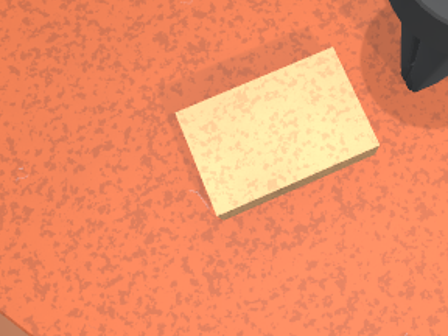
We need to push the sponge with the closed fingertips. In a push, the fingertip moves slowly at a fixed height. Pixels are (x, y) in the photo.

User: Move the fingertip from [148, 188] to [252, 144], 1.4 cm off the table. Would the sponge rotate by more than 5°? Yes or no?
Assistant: No
